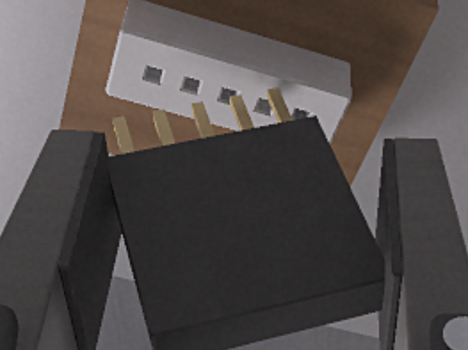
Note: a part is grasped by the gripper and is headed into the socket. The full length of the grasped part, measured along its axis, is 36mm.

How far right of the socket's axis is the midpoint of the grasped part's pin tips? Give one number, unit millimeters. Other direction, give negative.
-3.8
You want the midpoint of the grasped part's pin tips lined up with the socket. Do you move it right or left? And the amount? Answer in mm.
3.8 mm right
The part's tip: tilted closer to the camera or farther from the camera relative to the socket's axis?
closer
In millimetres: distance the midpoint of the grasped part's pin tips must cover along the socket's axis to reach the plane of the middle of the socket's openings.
3.8 mm
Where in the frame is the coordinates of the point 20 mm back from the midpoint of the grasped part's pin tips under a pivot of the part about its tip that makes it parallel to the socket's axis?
(180, 212)
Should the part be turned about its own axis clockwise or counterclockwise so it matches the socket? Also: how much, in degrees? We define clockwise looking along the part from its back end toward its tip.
18.1° clockwise
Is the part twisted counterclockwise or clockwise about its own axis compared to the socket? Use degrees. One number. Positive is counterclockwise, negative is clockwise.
18.1
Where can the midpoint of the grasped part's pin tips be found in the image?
(197, 106)
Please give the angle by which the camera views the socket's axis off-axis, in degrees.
36.7
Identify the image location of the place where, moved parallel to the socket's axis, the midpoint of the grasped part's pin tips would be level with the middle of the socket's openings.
(200, 89)
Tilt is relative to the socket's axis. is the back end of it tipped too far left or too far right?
right
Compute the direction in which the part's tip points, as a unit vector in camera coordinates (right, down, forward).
[-0.32, -0.73, 0.60]
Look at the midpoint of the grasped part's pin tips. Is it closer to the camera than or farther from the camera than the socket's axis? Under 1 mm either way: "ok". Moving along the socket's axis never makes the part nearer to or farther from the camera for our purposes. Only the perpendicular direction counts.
ok
